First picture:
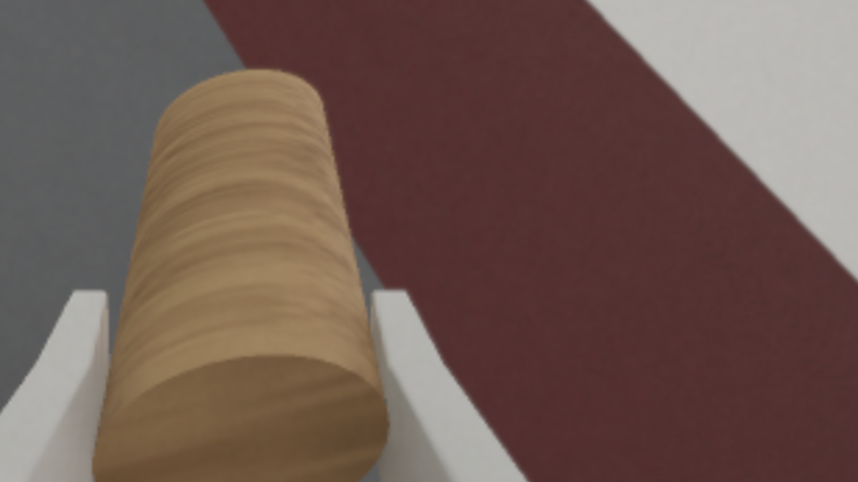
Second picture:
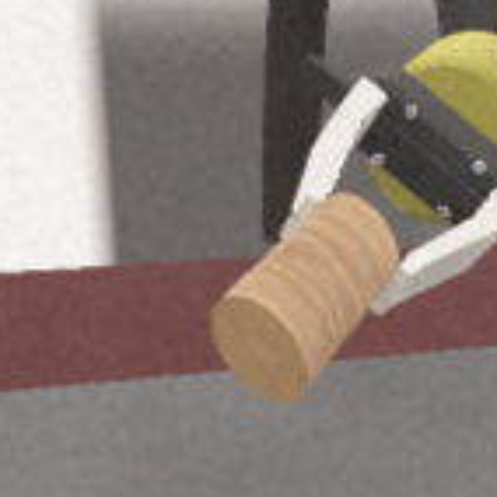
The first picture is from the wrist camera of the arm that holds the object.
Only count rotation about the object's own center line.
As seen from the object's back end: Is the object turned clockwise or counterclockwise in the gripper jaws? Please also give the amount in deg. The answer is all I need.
counterclockwise, 16°

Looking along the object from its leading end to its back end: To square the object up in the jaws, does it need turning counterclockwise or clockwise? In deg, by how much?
counterclockwise, 16°

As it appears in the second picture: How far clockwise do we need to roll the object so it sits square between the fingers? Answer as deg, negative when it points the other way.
-16

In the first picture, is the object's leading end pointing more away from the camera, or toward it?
away
